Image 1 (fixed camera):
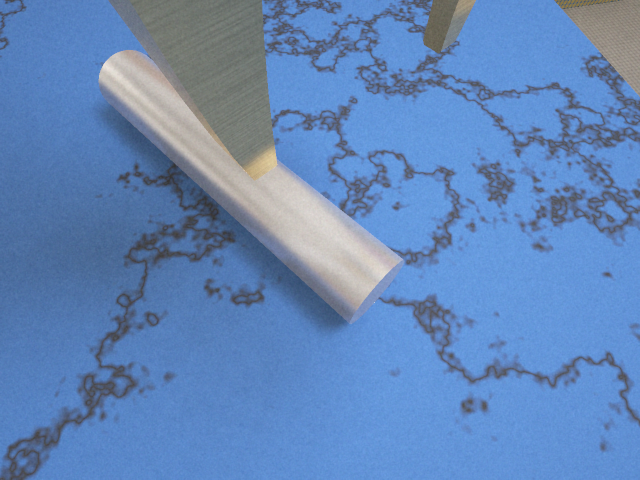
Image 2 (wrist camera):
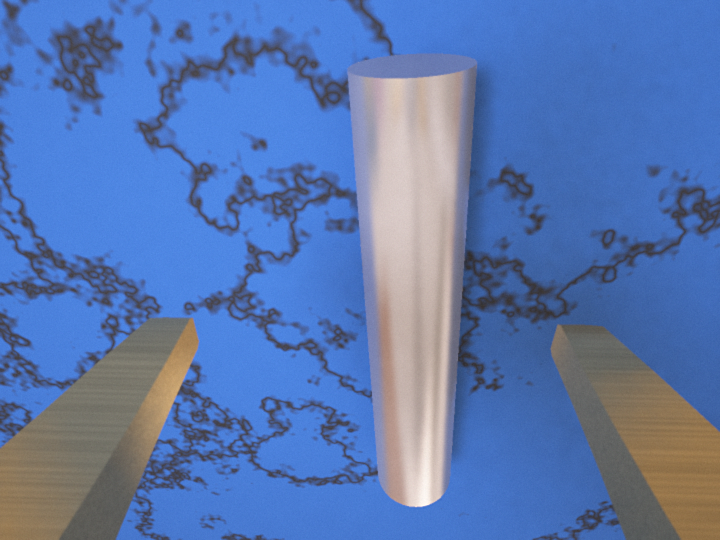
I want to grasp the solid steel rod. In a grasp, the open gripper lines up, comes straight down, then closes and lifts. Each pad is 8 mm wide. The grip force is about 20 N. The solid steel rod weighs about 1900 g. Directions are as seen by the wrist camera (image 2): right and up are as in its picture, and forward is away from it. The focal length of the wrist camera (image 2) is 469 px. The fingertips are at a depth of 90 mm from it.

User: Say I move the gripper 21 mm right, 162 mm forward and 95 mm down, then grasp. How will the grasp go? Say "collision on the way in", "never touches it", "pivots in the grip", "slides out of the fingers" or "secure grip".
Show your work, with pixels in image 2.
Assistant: Open fingertips: (338, 467) and (467, 470)
Their height above the table: 19 mm
Way in: clear.
The fingers overlap it by 20 mm from their tips.
Width at the pads: 38 mm
Once gripped, the pads press on it head-on.
Weight: about 1900 g
Center of mass: (412, 325), 101 mm horizontally from the middle of where it's gripped
That's more twist than the pads can resist.
Answer: pivots in the grip
